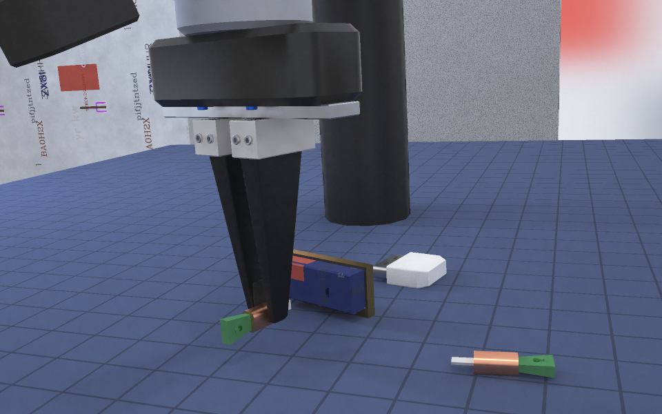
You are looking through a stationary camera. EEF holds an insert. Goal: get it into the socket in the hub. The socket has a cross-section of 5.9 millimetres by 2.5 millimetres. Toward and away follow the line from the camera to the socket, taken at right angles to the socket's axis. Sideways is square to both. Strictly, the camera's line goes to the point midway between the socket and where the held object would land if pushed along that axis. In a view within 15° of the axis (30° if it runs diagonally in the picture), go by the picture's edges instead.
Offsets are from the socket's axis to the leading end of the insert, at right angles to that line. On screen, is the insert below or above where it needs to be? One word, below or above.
above

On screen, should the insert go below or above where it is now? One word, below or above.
below
